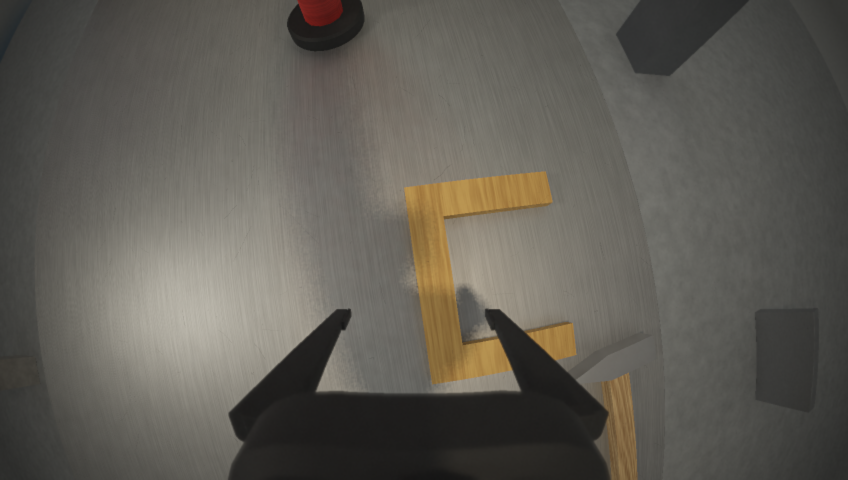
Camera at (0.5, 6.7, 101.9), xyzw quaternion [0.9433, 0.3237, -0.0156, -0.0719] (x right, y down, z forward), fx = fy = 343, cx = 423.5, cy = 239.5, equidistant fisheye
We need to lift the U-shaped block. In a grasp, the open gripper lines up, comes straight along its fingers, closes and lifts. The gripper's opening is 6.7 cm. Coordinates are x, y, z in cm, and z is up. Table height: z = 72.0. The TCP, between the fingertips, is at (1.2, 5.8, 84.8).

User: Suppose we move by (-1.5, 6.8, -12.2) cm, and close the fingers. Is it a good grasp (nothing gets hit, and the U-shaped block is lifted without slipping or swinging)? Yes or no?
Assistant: No

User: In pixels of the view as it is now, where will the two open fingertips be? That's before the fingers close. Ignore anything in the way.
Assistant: (414, 231) and (490, 231)

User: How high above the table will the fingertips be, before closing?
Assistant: 0.7 cm
